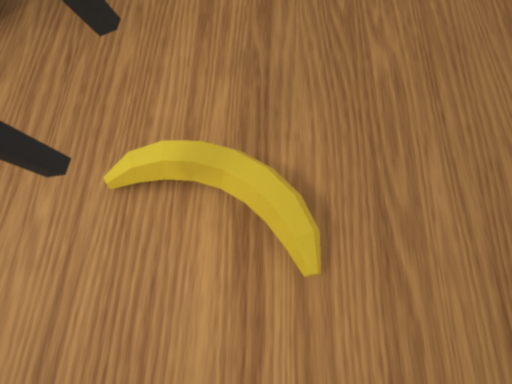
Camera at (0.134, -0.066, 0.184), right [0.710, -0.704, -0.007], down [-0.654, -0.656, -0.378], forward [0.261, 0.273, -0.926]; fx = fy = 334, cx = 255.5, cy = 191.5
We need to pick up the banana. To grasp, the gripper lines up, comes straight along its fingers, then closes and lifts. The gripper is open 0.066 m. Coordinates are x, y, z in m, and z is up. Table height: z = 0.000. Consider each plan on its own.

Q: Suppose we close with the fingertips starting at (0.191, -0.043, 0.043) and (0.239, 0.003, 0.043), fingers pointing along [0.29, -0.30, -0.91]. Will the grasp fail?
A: Yes.

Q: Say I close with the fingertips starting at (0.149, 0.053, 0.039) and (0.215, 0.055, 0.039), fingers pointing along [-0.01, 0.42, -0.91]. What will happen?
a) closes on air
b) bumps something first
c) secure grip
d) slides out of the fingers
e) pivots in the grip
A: a

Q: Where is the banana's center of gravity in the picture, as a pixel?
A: (224, 182)
